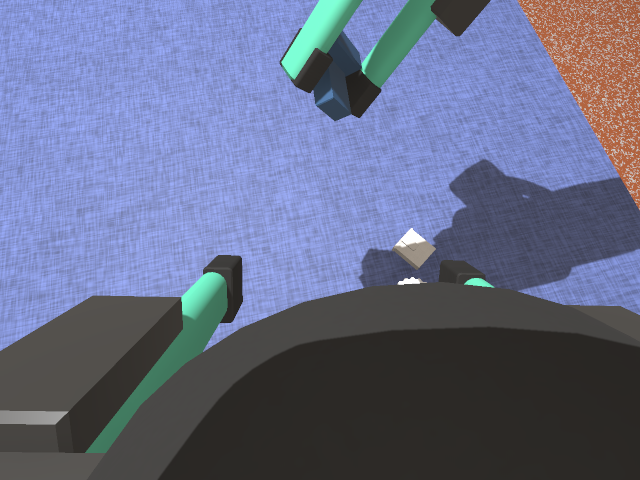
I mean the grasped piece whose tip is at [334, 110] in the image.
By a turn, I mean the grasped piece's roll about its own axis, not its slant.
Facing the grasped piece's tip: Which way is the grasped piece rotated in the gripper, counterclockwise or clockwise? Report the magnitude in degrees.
Clockwise, 13°

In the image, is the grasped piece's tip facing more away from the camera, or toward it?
Toward

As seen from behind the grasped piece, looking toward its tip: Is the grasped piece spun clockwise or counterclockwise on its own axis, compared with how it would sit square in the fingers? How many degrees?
Counterclockwise, 13°
